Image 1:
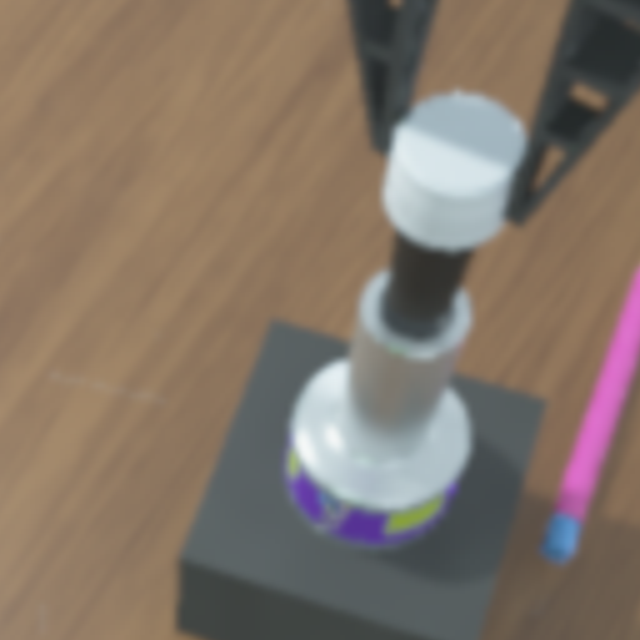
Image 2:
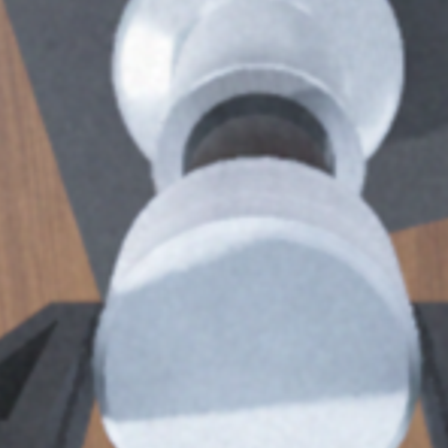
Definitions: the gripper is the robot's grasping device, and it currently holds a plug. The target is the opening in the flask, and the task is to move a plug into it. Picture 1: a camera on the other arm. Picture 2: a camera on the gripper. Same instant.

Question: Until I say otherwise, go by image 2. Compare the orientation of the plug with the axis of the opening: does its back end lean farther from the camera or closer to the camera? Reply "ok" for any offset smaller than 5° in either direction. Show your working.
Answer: If it were straight, the plug would be seen about 18° from end-on
It's seen about 18° from end-on
Its back end leans 18 - 18 = 0°
So: ok

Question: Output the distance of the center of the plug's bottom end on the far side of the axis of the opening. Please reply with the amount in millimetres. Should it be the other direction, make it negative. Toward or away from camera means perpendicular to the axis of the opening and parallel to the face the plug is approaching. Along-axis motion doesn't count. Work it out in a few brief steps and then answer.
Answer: Image 2: tip at (258, 183), opening at (258, 167)
Image 1: tip at (420, 292), opening at (416, 308)
Let g be the gap along the axis, d the offset away from image 2's camera, and s the offset to the right in image 2
s ≈ 0.0 mm
In image 2 it looks 1.7 mm out along the axis: 0.3 g + 0.95 d = 1.7
In image 1 it looks 3.2 mm out along the axis: 0.61 g - 0.75 d - 0.24 s = 3.2
Solving: g = 5.4 mm, d = 0.1 mm
So: 0.1
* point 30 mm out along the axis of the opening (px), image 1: (443, 212)
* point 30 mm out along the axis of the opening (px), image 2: (258, 271)
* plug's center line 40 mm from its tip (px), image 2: (257, 354)
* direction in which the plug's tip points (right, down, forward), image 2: [0.00, -0.25, 0.97]
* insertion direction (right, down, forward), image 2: [0.00, -0.24, 0.97]
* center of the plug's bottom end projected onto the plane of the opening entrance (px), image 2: (258, 168)
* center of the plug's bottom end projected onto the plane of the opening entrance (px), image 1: (416, 308)
